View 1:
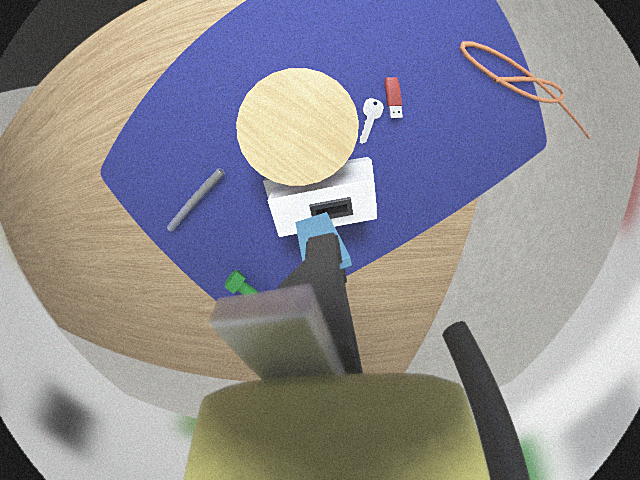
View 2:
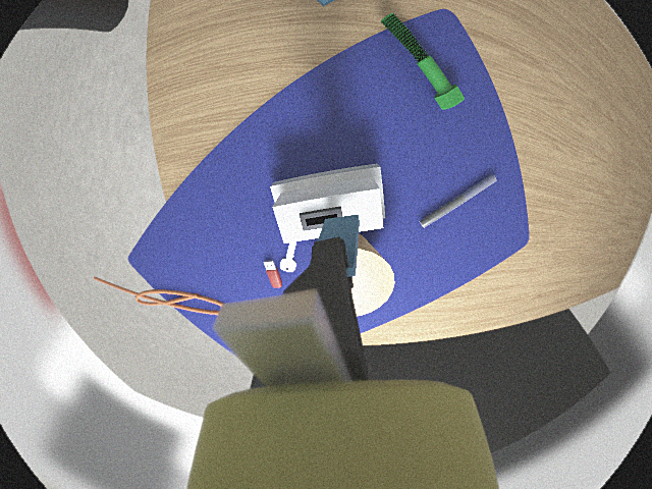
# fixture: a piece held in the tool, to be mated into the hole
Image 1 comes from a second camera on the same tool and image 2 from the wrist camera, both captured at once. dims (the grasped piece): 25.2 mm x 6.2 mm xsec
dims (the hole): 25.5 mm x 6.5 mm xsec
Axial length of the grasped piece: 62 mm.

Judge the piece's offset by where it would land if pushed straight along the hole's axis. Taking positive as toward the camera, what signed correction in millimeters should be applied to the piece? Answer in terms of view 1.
+2.4 mm

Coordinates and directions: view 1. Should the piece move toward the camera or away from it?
toward

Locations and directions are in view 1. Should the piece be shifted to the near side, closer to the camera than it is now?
Yes

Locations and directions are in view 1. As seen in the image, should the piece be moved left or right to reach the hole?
Right

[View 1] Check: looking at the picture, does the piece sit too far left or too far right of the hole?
Too far left

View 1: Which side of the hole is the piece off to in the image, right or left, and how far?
Left, 16.2 mm

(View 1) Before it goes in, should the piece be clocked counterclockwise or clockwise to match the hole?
clockwise

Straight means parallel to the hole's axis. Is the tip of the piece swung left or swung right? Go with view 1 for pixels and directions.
It's swung left.

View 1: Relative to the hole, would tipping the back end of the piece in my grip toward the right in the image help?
No
